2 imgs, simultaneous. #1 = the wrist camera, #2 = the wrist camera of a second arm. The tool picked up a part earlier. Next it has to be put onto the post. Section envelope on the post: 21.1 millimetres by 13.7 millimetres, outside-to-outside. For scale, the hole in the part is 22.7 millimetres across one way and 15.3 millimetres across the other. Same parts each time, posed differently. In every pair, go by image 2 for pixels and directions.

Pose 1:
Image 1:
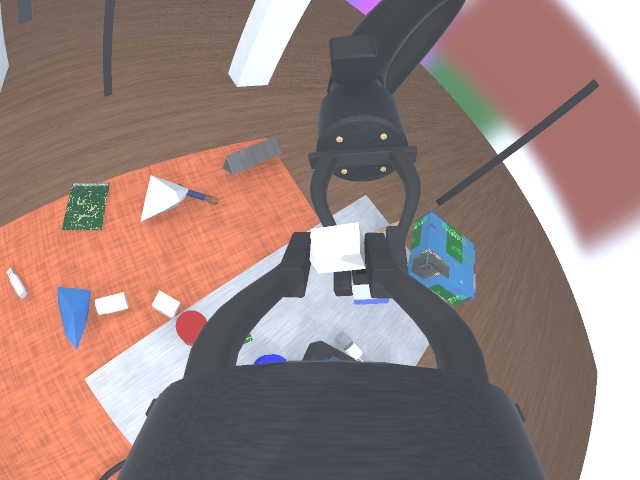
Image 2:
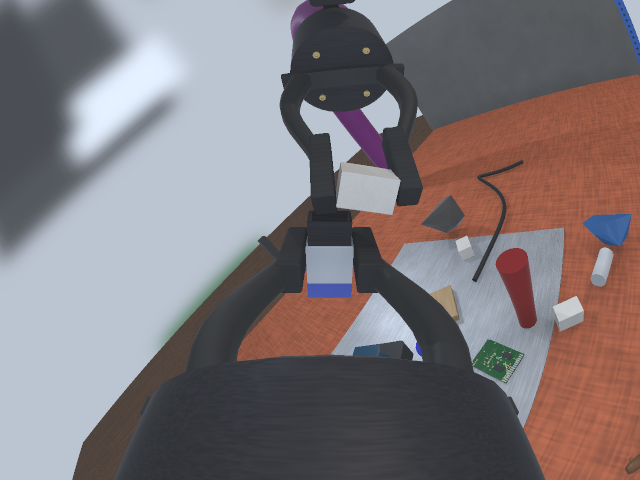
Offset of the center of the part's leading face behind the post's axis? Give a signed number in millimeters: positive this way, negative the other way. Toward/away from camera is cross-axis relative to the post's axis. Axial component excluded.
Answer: -0.8
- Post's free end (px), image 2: x=329, y=216
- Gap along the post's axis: 7.0 mm

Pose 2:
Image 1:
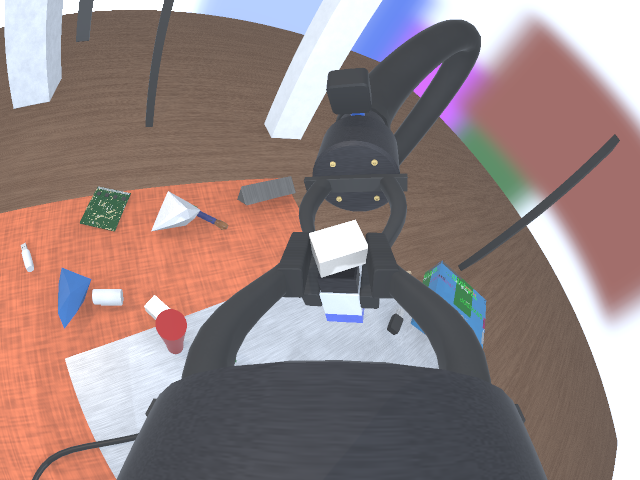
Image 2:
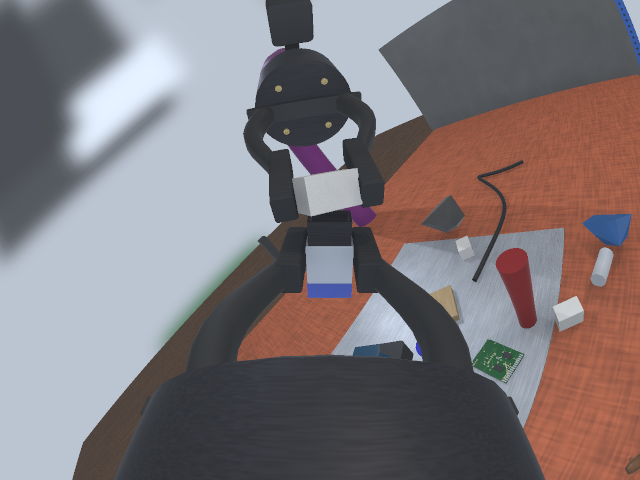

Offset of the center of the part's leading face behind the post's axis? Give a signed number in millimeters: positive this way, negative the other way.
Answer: -4.4
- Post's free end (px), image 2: x=329, y=216
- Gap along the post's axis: 5.6 mm

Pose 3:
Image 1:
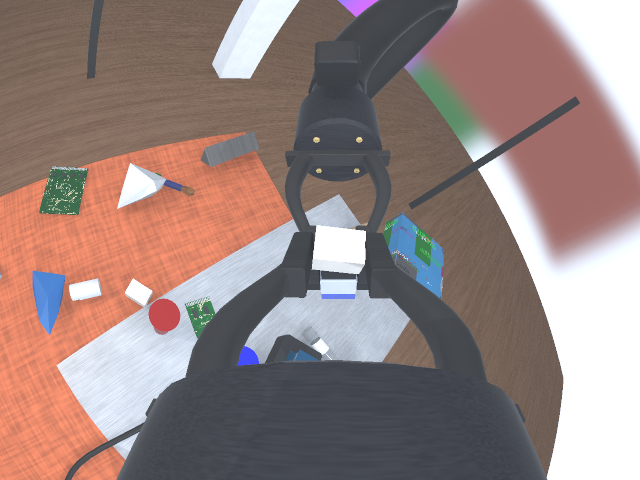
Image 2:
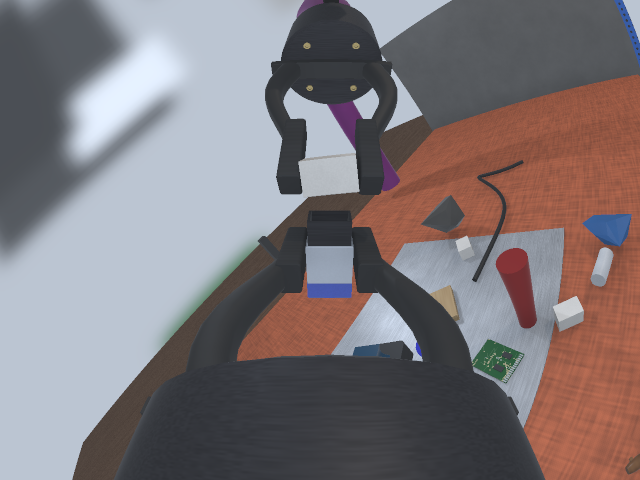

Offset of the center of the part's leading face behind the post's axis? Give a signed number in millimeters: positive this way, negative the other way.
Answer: 3.7
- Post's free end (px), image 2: x=329, y=216
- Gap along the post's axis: 11.6 mm

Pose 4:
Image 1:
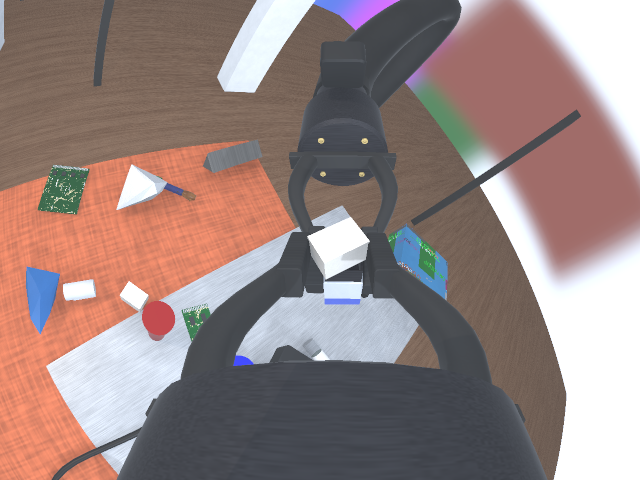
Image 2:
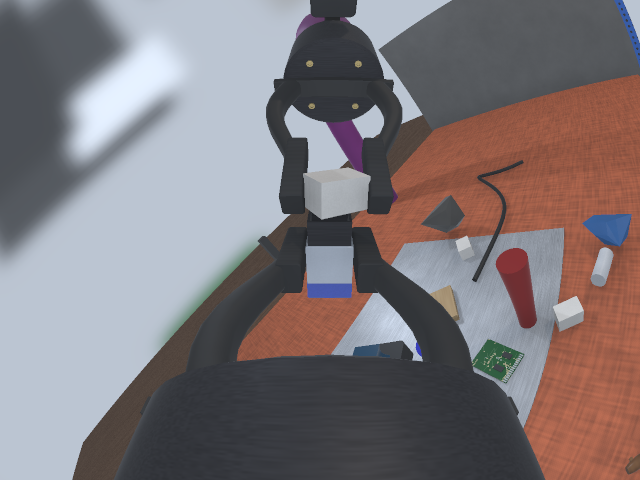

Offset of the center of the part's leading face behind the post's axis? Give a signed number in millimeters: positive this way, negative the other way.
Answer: 0.3
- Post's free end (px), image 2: x=329, y=216
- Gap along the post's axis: 4.1 mm

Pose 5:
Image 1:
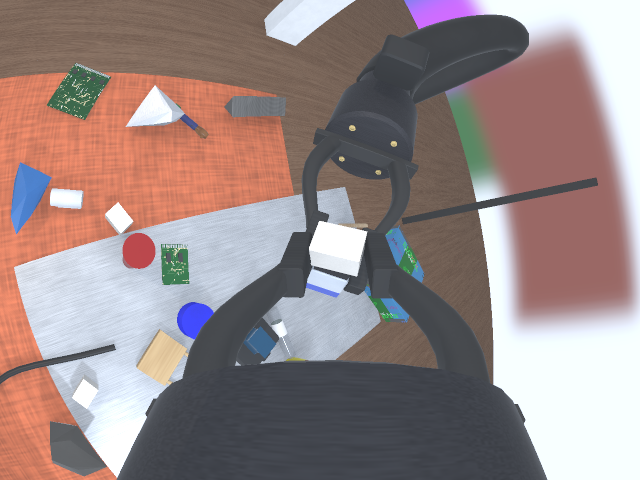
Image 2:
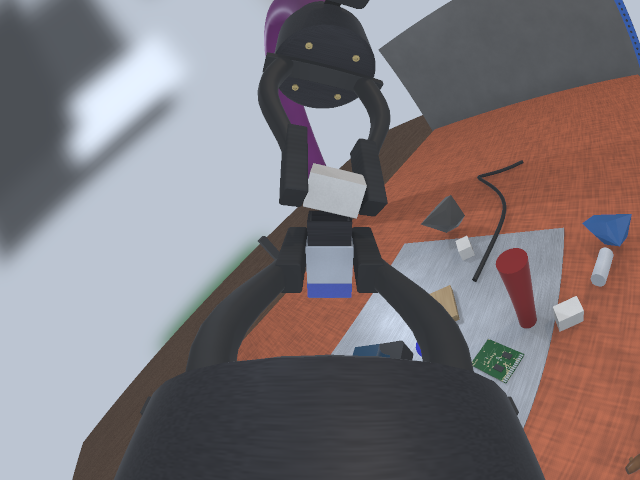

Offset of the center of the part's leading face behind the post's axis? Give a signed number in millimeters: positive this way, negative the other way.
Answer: 2.6
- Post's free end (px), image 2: x=329, y=216
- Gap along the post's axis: 4.4 mm
